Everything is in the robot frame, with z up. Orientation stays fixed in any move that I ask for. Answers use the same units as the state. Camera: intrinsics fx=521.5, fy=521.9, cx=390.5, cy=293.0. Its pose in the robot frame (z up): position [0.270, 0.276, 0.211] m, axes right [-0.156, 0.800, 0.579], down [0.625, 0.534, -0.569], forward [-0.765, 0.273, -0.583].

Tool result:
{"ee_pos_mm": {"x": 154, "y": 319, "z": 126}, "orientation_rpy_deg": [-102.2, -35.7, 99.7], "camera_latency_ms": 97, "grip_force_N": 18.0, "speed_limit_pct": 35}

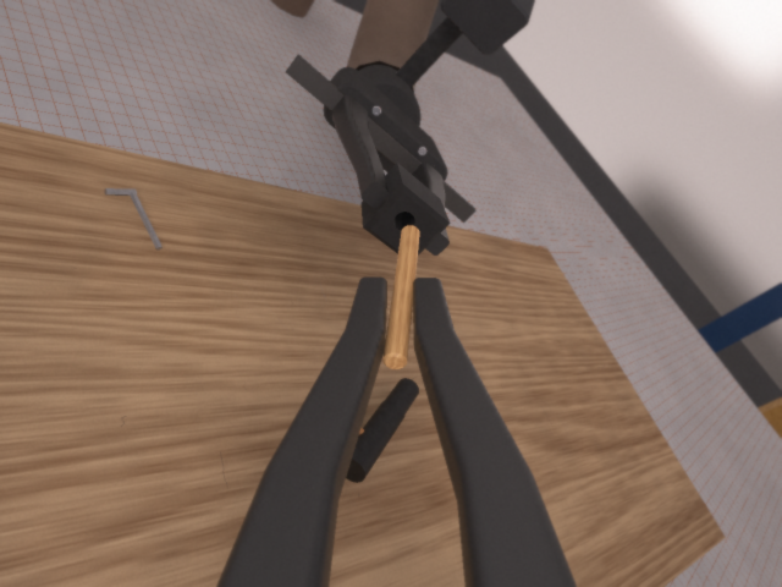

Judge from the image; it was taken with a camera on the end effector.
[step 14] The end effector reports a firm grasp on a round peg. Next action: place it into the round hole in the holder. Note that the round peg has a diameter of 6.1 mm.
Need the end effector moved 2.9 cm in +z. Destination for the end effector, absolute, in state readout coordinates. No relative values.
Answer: {"x": 154, "y": 319, "z": 155}
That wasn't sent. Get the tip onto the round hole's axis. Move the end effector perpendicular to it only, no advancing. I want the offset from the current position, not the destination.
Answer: {"x": 1, "y": 6, "z": -7}
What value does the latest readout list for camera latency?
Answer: 97 ms
